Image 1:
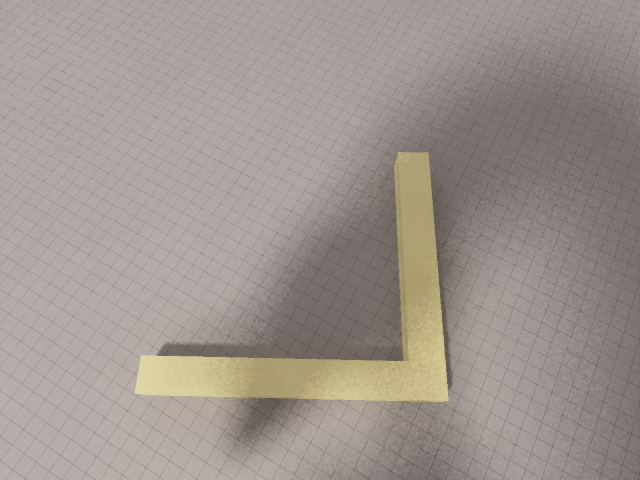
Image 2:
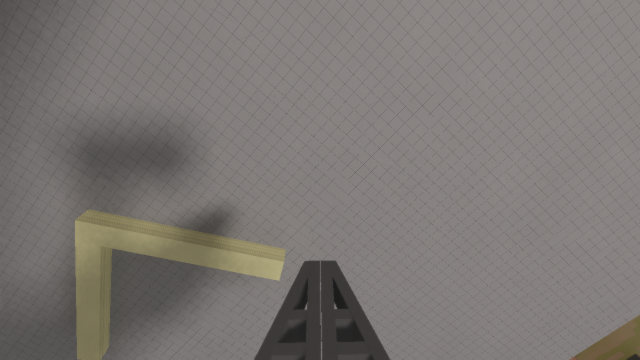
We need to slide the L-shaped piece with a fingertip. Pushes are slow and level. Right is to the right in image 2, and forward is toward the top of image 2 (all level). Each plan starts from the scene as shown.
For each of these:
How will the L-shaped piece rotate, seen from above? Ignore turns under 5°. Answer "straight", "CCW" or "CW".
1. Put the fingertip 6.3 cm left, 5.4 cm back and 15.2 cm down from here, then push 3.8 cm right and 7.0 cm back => CW
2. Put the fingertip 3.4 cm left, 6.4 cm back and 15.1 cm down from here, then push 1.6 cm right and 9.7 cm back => CW
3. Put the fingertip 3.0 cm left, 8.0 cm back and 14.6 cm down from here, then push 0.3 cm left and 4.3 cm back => CW
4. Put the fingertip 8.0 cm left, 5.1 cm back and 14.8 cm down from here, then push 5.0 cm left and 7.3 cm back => CW
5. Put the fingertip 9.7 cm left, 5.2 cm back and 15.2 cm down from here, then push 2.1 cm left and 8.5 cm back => CW
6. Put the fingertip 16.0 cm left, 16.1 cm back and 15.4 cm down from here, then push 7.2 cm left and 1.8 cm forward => CW
